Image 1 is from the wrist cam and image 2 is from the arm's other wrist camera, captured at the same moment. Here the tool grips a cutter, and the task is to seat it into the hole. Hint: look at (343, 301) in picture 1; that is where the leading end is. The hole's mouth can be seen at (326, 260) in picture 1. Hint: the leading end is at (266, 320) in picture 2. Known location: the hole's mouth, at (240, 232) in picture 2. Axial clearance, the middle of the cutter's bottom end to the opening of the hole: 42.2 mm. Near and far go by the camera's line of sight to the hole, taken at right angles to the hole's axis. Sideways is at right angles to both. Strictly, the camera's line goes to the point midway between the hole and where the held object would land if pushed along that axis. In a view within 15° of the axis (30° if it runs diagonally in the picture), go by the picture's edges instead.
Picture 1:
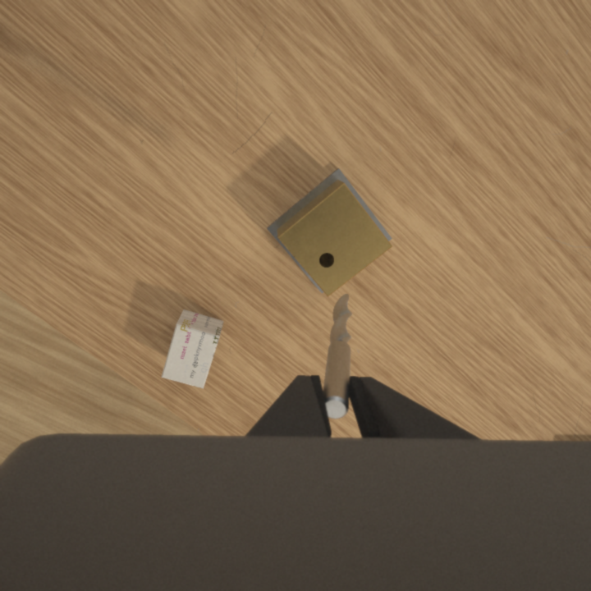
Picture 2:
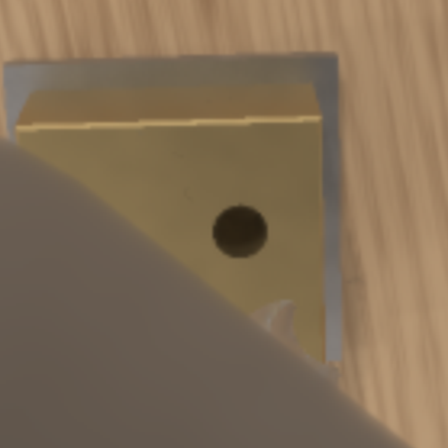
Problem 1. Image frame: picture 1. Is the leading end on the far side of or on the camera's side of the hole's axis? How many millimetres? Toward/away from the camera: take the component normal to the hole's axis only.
4 mm to the far side
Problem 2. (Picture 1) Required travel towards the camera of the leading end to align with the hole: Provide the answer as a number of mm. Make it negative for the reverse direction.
4
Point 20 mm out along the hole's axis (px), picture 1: (332, 272)
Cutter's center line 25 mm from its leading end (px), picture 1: (340, 334)
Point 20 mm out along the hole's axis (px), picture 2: (243, 285)
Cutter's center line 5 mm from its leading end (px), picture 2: (278, 340)
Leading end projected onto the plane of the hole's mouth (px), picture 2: (254, 200)
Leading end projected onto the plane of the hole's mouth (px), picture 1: (328, 269)
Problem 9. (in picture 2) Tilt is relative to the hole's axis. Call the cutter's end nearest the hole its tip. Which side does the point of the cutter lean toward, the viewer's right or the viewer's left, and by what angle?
The viewer's left, 11°
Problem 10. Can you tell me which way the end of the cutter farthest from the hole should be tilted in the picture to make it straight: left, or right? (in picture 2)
Left
